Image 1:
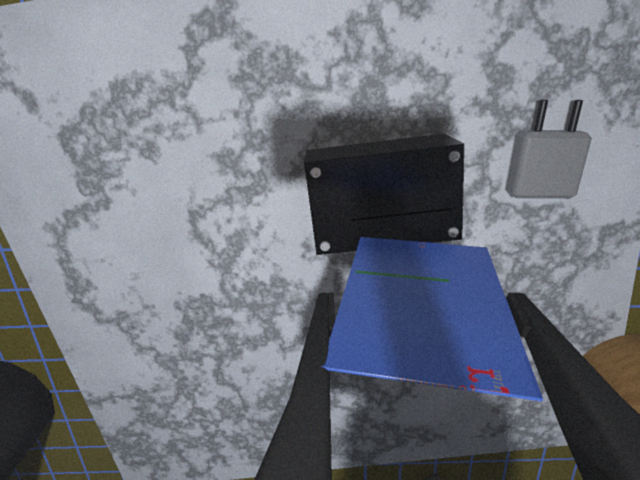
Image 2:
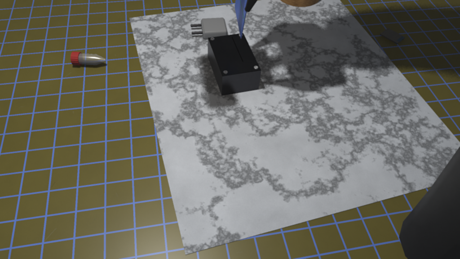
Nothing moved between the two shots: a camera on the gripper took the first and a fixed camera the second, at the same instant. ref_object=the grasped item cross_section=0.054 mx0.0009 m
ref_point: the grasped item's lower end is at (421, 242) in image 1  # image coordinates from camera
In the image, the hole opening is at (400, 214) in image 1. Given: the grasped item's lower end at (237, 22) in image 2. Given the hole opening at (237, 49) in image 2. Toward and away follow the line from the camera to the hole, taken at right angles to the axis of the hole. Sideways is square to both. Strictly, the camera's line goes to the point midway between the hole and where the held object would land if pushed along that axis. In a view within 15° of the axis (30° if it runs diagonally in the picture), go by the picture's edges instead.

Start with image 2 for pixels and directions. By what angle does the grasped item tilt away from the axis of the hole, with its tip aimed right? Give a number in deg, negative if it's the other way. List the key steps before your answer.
Tip at (237, 22)
30 mm back along its center line: (240, 5)
If it were straight, that would be at (239, 1)
The difference has a component of 1.8 px right
At about 0.82 px/mm, that's 1.8 / 0.82 = 2.2 mm
Its tail end leans asin(2.2 / 30) = 4° that way, so its tip points left
So: -4
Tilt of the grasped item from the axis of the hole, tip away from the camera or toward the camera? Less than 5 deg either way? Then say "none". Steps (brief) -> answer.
Tip at (237, 22)
30 mm back along its center line: (240, 5)
If it were straight, that would be at (239, 1)
The difference has a component of 2.7 px toward the camera
At about 0.46 px/mm, that's 2.7 / 0.46 = 5.9 mm
Its tail end leans asin(5.9 / 30) = 11° that way, so its tip points away from the camera
So: away
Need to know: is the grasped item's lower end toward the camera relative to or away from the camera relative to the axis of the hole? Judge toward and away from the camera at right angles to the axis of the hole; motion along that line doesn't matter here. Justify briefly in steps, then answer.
Image 2: tip at (237, 22), hole at (237, 49)
Image 1: tip at (421, 242), hole at (400, 214)
Let g be the gap along the axis, d the offset away from image 2's camera, and s the offset to the right in image 2
s ≈ -1.8 mm
In image 2 it looks 33.3 mm out along the axis: 0.78 g + 0.63 d = 33.3
In image 1 it looks 2.0 mm across the axis (right is positive): 0.73 d - 0.68 s = 2.0
Solving: g = 41.8 mm, d = 1.1 mm
So: away
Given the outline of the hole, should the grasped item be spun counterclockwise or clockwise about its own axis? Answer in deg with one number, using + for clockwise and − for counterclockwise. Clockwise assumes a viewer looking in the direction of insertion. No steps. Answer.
-7
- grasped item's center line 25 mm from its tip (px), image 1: (422, 269)
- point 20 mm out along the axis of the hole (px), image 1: (408, 228)
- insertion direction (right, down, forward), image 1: [0.00, -0.39, 0.92]
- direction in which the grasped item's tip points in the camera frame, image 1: [0.21, -0.41, 0.89]
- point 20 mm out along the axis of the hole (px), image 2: (238, 37)
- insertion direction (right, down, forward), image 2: [-0.04, 0.63, 0.77]
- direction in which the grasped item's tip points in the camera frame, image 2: [-0.10, 0.46, 0.88]
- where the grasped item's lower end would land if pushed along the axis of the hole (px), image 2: (236, 48)
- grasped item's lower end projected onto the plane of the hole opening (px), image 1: (403, 211)
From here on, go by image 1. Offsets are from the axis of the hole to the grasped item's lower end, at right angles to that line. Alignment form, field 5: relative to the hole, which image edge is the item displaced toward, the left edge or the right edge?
Right edge
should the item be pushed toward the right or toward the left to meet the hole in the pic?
toward the left
